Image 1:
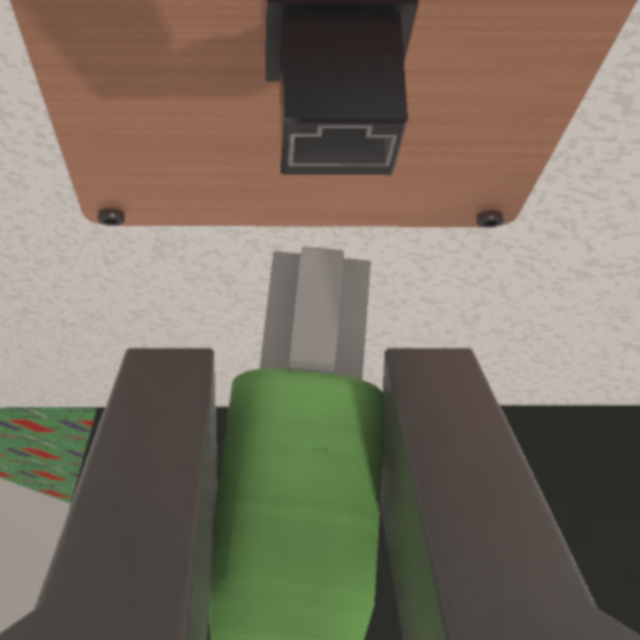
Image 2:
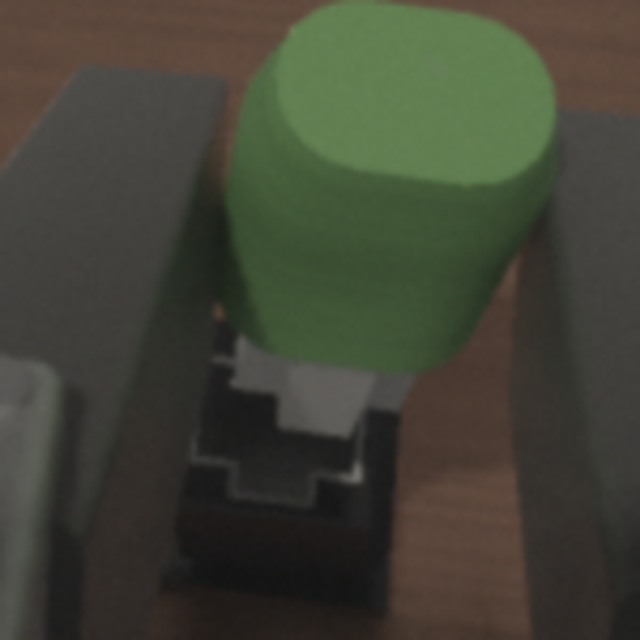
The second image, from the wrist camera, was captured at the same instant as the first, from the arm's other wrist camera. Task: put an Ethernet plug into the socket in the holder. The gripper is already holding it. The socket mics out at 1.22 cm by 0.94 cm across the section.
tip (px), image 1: [320, 265]
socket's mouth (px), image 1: [341, 150]
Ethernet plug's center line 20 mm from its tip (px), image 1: [305, 428]
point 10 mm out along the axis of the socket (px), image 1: [343, 221]
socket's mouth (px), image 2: [279, 417]
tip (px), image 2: [319, 353]
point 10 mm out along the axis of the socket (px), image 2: [277, 375]
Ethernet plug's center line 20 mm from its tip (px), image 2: [356, 251]
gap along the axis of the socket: 16 mm
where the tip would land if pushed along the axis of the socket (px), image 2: [317, 422]
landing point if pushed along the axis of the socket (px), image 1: [317, 150]

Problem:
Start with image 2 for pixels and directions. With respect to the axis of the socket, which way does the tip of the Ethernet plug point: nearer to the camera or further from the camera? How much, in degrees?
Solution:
further, 0.9°

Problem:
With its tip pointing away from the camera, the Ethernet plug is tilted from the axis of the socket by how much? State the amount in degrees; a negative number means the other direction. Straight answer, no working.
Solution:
0.9

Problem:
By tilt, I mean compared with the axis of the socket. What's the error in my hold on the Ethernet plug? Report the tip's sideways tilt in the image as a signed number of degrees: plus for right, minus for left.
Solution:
-6.3°
